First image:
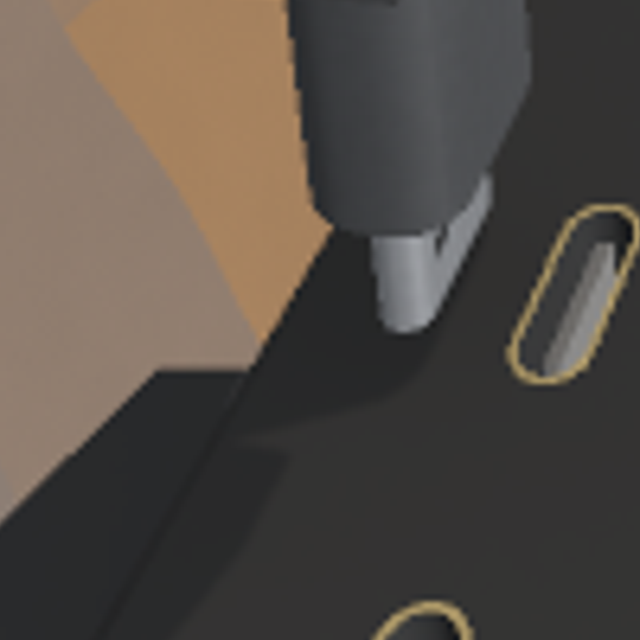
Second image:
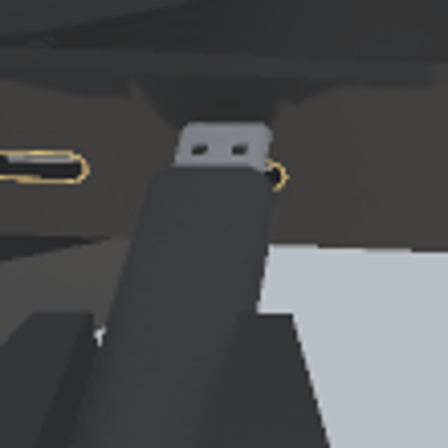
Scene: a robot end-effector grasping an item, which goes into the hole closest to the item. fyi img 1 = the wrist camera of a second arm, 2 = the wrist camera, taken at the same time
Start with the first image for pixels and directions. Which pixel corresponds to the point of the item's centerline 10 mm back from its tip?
(420, 86)

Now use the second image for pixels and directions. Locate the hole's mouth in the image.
(236, 174)

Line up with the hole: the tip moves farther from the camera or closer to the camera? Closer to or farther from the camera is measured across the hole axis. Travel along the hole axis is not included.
farther

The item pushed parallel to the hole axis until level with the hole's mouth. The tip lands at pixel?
(230, 122)

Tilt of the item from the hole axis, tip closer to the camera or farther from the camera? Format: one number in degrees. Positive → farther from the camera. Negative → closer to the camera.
-1

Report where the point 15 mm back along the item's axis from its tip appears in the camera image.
(194, 272)

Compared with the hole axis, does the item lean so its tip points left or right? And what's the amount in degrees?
1 deg left

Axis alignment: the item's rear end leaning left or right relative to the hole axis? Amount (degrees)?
1 deg right

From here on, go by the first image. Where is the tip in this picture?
(437, 258)

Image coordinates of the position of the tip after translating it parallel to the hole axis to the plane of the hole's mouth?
(440, 276)

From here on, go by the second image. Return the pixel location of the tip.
(227, 131)

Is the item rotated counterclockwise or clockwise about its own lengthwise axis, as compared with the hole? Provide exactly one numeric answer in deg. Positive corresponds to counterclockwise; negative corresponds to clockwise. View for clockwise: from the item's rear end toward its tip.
+2

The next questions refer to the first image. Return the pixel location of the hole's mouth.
(577, 290)

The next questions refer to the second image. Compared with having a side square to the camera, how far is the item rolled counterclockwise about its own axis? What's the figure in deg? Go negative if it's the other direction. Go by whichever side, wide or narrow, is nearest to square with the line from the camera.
+14
